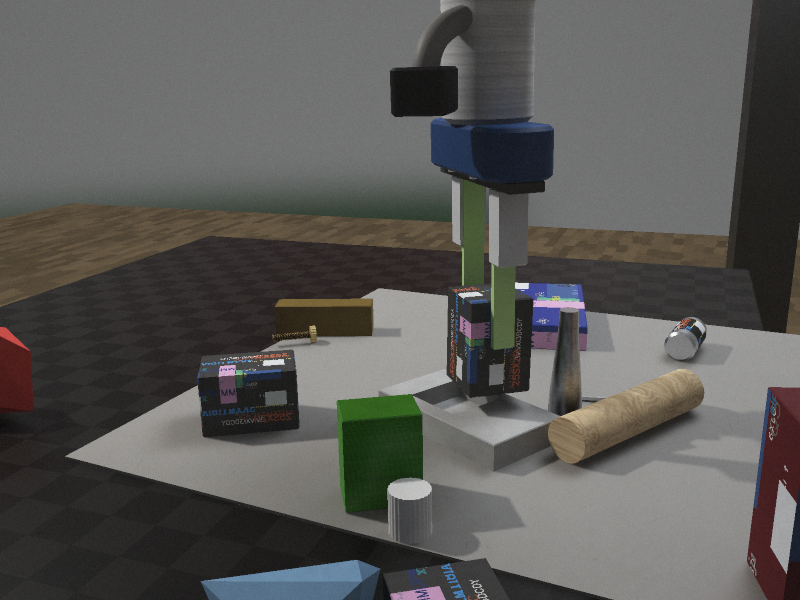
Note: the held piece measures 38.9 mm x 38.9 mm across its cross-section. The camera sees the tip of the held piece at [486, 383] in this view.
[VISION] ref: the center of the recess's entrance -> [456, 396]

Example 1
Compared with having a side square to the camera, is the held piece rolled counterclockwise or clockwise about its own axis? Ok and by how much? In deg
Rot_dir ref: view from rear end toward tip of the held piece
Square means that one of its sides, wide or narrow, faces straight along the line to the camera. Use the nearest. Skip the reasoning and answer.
24° counterclockwise

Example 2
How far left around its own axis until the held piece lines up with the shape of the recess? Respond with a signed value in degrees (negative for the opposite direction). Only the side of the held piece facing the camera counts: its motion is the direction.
-22

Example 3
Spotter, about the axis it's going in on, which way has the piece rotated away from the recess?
Clockwise

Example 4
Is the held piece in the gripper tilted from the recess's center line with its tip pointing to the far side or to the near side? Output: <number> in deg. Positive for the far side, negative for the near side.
-1

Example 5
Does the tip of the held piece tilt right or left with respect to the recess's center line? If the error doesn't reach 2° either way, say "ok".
ok

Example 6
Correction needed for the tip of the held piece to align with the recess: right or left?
Left
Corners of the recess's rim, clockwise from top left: [411, 394], [458, 379], [502, 397], [454, 415]
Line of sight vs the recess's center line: 67°
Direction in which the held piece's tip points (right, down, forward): [0.00, 0.96, 0.27]
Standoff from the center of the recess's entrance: 0.0094 m
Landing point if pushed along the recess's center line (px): [486, 397]
